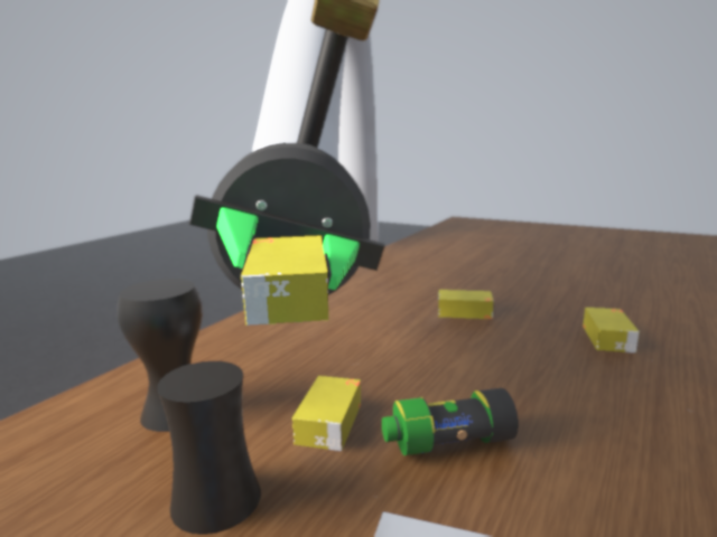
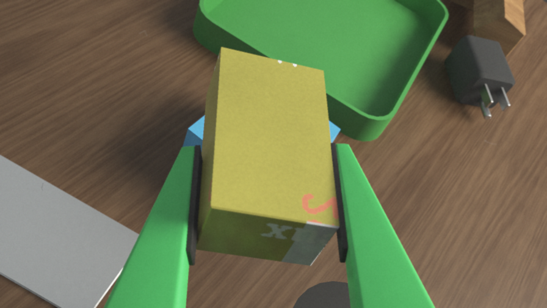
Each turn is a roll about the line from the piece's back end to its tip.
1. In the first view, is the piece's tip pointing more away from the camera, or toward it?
toward
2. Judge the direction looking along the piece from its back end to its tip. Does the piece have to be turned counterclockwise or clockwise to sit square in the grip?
counterclockwise
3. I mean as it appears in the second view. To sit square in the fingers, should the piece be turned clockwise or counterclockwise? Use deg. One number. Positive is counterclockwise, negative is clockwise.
17.5
